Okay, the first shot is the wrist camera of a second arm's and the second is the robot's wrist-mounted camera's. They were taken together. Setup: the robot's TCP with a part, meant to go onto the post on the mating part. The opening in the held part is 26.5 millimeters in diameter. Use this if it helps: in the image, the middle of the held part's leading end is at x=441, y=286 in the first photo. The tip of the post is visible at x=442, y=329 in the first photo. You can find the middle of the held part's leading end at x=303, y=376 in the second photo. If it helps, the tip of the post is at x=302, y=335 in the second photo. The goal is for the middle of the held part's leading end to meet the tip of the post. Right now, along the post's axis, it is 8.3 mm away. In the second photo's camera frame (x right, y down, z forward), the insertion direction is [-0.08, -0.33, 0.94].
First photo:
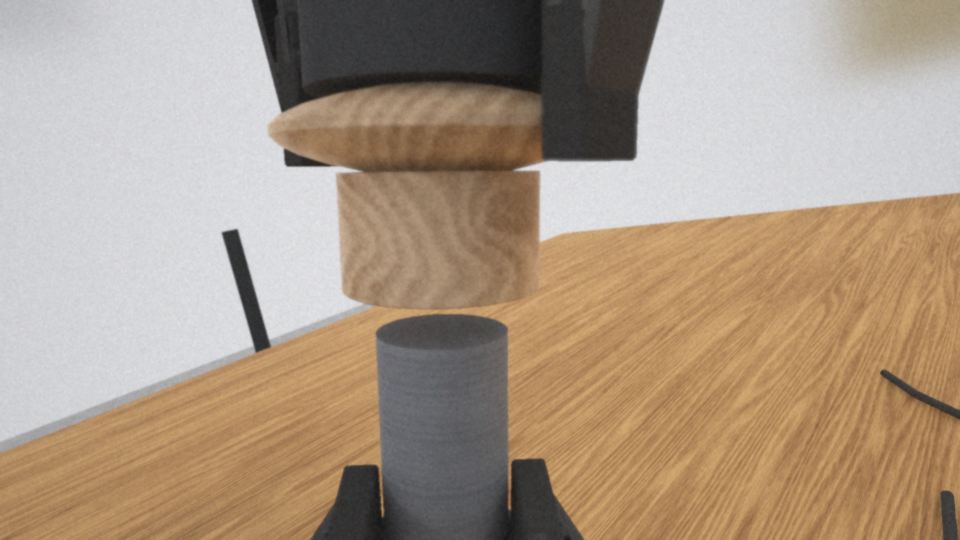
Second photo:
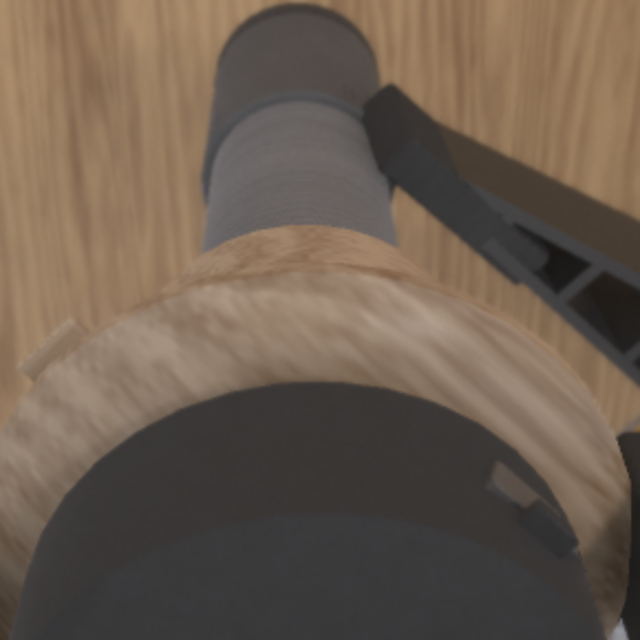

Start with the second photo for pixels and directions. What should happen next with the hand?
It's lined up and straight, so push it straight on.
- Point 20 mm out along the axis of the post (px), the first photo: x=439, y=224
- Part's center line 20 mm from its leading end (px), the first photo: x=439, y=178
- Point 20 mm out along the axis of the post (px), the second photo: x=304, y=445
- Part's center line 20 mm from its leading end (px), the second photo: x=305, y=500
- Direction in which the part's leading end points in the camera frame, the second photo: [-0.08, -0.33, 0.94]
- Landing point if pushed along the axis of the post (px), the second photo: x=302, y=334
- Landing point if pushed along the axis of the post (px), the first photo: x=442, y=329
